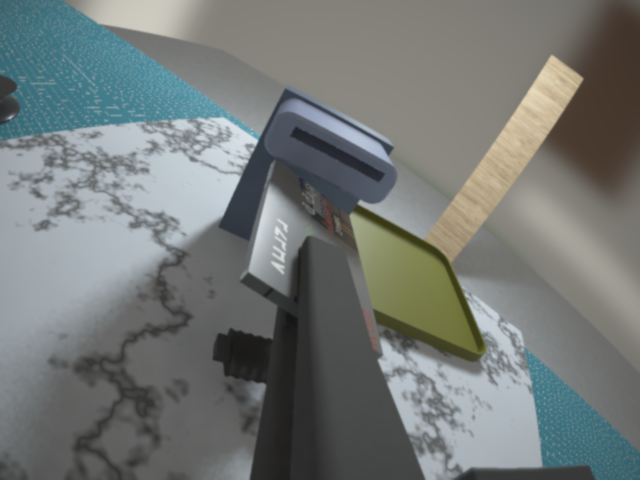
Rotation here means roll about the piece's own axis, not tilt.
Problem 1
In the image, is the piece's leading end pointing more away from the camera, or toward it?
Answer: away

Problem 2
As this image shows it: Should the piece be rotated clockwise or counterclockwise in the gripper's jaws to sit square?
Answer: counterclockwise
